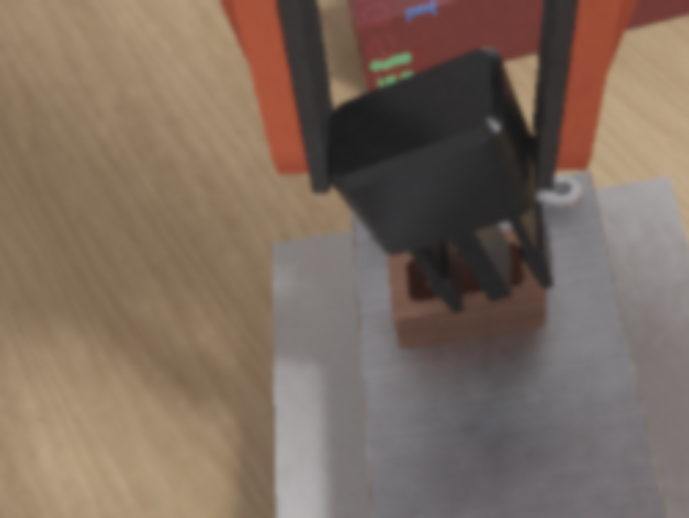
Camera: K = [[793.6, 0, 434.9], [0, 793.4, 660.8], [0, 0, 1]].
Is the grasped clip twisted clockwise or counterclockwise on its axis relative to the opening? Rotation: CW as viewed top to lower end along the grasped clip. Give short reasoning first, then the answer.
Across its lower end, its midline runs from (452, 289) to (552, 261)
Matched to the opening, that would run from (452, 294) to (551, 255)
So it's rolled about 6° clockwise
Answer: clockwise
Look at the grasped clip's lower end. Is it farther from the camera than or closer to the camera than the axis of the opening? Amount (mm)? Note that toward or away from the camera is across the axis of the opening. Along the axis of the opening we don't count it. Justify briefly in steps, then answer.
Lower end at (501, 275), opening at (464, 271)
Gap along the axis ≈ 3.6 mm
Pushed straight in, it lands at (502, 295)
Its miss has a component of 28.5 px closer to the camera
Scale that way ≈ 5.32 px/mm
Offset = 28.5 / 5.32 = 5.4 mm
Answer: 5.4 mm closer
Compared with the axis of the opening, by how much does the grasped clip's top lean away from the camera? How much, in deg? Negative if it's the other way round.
-14
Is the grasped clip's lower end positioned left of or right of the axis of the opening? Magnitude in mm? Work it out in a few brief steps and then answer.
Lower end at (501, 275), opening at (464, 271)
Gap along the axis ≈ 3.6 mm
Pushed straight in, it lands at (502, 295)
Its miss has a component of 35.4 px right
Scale that way ≈ 7.01 px/mm
Offset = 35.4 / 7.01 = 5.0 mm
Answer: 5.0 mm right
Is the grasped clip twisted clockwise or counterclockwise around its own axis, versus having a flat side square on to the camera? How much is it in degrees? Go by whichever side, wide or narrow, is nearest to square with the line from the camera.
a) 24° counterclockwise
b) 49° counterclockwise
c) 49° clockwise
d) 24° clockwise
d
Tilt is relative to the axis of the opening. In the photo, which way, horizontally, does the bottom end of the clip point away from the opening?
Right
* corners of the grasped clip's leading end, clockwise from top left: (451, 264), (550, 234), (554, 287), (453, 314)
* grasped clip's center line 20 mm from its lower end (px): (446, 181)
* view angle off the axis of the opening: 47°
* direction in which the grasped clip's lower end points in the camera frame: [0.39, 0.10, 0.92]
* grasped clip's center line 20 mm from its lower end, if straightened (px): (493, 134)
